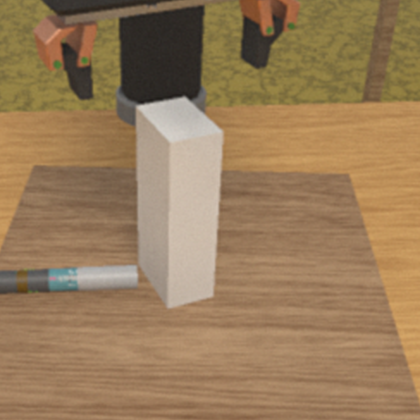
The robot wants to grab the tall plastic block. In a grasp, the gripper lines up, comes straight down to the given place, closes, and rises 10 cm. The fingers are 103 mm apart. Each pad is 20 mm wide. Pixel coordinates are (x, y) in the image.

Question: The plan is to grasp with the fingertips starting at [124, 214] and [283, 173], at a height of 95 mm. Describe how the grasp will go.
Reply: The fingers miss it, and close on air.
